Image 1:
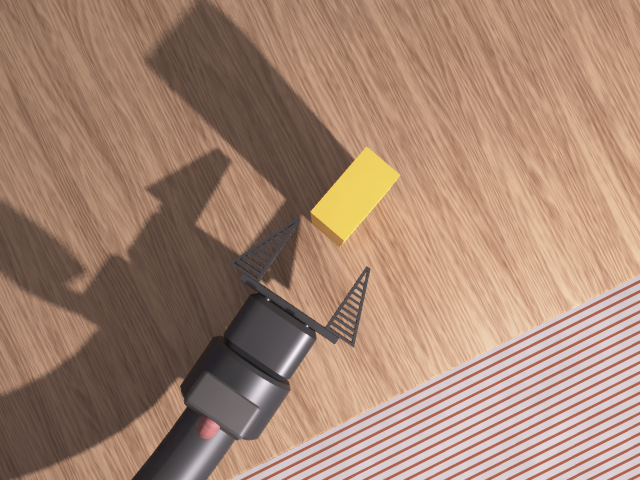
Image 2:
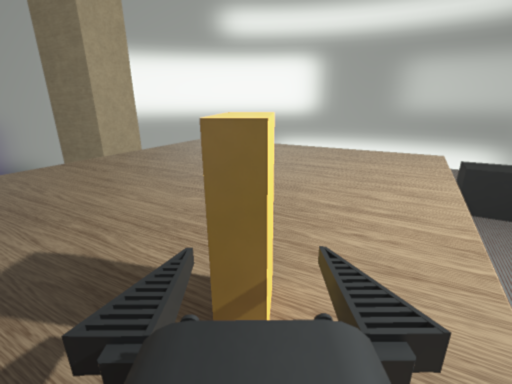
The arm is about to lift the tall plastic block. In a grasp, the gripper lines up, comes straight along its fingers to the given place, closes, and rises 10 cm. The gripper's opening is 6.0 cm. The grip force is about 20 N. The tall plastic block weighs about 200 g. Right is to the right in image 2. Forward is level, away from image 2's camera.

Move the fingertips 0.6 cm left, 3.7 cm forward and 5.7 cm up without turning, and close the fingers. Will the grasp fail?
No

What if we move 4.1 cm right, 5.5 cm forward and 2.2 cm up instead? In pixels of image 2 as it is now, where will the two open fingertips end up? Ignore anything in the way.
(273, 179) and (366, 179)

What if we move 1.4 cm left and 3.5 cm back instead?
(133, 306) and (299, 305)

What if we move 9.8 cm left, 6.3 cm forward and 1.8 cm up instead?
(67, 182) and (155, 182)

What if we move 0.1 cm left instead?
(192, 255) and (316, 254)

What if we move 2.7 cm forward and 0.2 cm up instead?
(203, 227) and (308, 227)

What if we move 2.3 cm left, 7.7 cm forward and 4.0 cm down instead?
(188, 247) and (264, 247)

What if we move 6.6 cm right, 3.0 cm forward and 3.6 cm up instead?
(321, 167) and (432, 166)

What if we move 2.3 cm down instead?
(197, 294) and (315, 293)
